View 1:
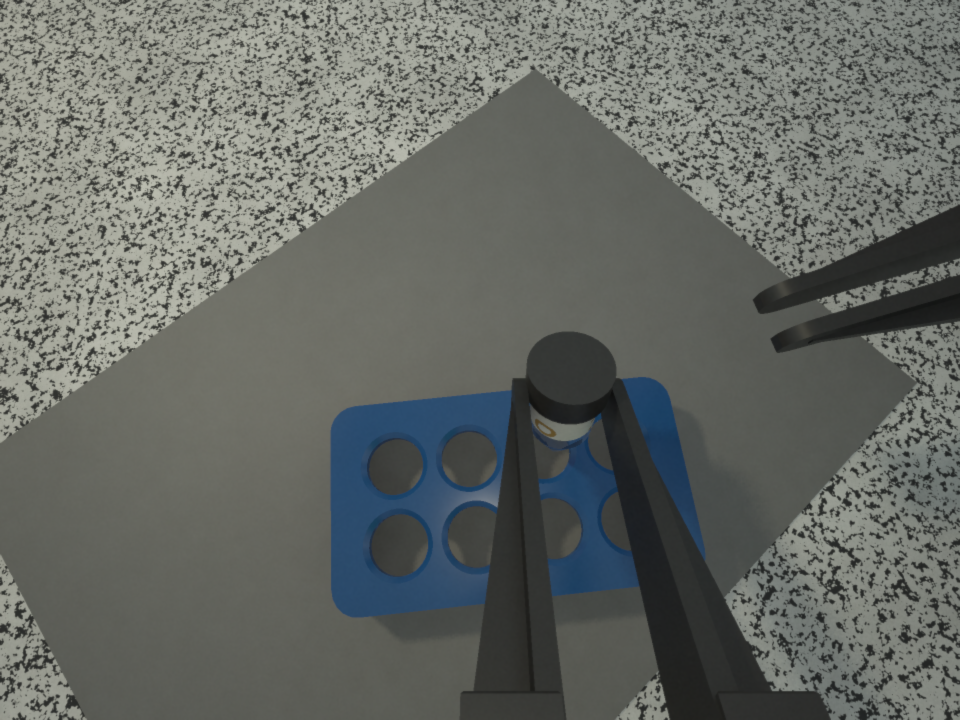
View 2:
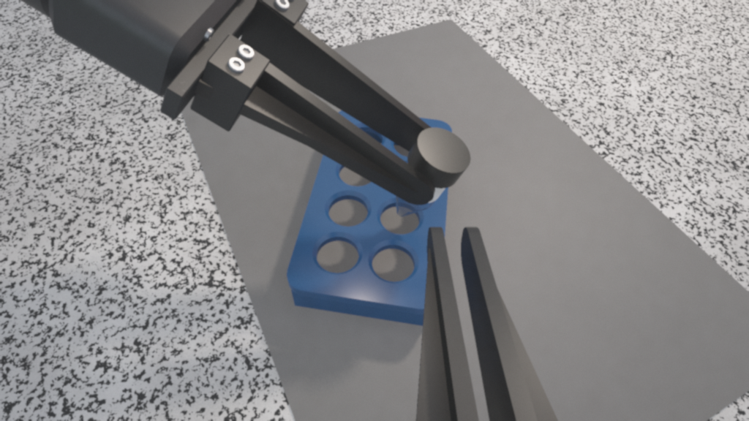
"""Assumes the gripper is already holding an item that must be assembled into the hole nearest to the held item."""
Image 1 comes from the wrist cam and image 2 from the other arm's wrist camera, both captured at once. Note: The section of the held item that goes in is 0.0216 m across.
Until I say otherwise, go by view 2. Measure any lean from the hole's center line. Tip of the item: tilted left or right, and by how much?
Left by 16.8°

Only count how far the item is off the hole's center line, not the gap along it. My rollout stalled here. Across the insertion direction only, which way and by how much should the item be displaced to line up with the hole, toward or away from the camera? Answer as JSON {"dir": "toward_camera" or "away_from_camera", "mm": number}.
{"dir": "away_from_camera", "mm": 4}
